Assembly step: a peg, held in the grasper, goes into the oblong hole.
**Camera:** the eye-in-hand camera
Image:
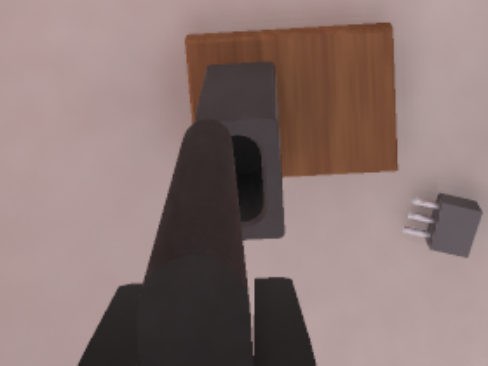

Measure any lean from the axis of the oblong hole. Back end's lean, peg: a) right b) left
a
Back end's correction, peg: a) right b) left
b
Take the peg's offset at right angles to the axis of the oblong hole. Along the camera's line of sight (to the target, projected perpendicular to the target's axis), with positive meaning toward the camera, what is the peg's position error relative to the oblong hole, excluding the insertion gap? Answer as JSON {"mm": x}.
{"mm": 12.7}
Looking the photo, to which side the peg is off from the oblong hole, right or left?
Left
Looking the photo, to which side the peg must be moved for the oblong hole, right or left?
Right
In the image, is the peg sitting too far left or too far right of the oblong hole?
Left
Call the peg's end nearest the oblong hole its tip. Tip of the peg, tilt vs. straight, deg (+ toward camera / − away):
-16.5°
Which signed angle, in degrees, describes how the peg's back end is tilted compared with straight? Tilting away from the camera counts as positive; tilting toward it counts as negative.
-16.5°
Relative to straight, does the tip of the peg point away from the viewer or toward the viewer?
away
